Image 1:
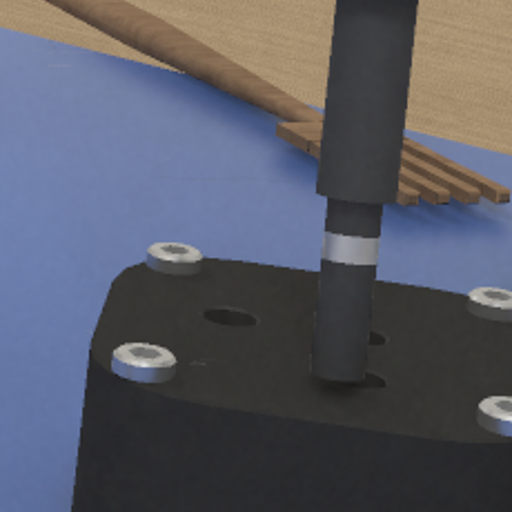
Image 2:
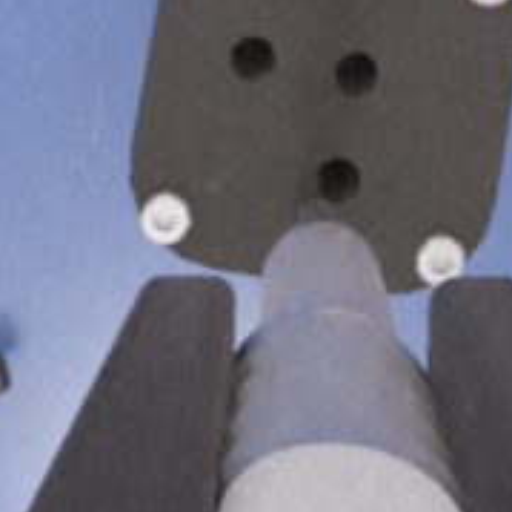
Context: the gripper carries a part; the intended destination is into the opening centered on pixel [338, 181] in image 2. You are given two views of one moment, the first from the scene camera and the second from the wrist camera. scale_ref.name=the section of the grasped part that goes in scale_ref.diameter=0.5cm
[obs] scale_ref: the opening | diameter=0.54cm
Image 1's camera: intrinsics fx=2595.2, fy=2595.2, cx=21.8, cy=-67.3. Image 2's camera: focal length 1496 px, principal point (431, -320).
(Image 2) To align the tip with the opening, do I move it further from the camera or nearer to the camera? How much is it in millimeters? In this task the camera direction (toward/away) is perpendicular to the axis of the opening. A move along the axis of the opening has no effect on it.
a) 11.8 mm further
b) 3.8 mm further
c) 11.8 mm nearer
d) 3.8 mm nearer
d
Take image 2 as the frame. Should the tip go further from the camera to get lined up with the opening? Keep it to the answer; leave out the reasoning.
No
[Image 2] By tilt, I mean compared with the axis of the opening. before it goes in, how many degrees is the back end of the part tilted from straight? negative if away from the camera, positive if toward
+8.7°
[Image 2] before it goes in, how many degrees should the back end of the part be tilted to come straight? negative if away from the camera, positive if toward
-8.7°
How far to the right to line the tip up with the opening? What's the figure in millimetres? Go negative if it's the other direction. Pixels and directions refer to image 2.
2.9
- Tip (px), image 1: (336, 376)
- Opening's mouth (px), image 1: (356, 377)
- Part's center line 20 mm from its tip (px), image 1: (360, 154)
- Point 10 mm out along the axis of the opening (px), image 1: (370, 272)
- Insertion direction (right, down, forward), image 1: [-0.10, 0.98, 0.18]
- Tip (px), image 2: (315, 219)
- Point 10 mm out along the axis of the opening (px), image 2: (340, 208)
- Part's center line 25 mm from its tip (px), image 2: (319, 263)
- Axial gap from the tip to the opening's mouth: 1.3 mm
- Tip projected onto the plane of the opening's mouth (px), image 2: (315, 216)
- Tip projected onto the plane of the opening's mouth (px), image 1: (334, 390)
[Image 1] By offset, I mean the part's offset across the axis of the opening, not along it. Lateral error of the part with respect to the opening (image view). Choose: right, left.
Left
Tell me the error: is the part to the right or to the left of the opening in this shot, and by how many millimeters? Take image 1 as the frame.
To the left, 1.8 millimeters
